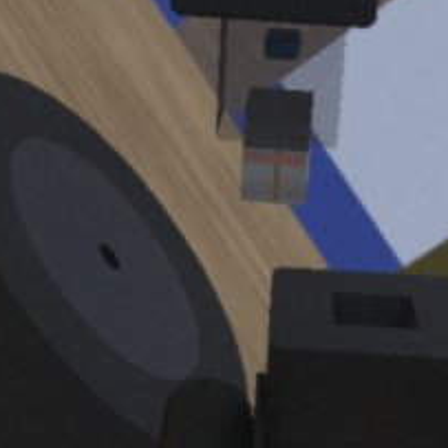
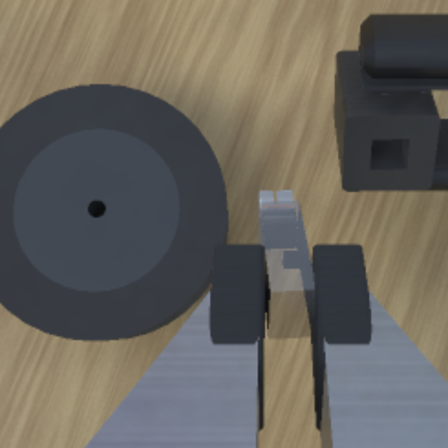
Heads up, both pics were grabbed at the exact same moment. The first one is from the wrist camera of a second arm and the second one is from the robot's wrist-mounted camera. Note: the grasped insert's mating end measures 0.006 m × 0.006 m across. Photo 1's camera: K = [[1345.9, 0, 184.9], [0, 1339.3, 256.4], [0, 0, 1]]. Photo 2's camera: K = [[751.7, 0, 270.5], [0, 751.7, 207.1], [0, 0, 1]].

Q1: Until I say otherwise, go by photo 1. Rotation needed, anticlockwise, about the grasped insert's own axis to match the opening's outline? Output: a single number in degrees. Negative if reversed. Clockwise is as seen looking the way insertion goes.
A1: 3
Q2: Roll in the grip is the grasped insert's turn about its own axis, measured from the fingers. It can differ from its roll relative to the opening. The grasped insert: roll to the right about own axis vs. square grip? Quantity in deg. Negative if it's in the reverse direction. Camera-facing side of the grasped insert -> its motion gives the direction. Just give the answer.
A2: -2
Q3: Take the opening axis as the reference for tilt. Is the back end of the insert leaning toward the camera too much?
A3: Yes
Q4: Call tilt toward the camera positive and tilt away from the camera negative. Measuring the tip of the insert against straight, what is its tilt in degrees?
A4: -5°
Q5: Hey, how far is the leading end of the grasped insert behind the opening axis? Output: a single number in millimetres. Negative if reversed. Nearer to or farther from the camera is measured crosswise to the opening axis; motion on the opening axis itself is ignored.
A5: 20.5
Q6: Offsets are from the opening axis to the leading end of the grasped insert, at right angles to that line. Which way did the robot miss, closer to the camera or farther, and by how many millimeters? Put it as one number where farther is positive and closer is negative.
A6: +20.5 mm
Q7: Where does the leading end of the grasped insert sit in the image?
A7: (274, 191)
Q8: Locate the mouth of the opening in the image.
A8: (373, 309)
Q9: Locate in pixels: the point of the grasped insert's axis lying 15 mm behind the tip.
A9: (283, 40)
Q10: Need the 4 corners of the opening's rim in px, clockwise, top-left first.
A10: (330, 291), (411, 296), (418, 329), (333, 324)
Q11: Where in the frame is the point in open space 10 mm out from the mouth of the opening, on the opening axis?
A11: (384, 194)
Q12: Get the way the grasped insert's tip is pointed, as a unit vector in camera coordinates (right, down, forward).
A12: [-0.03, 0.89, 0.45]
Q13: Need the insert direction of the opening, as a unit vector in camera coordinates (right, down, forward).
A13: [-0.03, 0.93, 0.37]
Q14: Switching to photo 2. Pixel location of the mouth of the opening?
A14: (389, 154)
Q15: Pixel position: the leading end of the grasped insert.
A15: (274, 202)
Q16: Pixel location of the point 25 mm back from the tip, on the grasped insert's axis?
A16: (289, 301)
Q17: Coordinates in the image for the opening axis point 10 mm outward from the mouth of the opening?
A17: (396, 189)
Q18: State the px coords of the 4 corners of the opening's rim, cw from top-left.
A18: (372, 139), (409, 139), (406, 169), (369, 170)
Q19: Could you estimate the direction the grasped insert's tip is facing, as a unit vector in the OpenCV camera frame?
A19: [-0.09, -0.64, 0.76]
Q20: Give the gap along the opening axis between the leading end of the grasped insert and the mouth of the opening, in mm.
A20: 2.8 mm
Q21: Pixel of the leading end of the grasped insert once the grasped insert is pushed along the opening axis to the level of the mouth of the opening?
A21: (274, 193)
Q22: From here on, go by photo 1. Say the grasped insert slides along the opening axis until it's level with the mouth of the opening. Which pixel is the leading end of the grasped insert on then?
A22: (272, 217)
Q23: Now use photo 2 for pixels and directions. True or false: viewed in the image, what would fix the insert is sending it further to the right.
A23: True
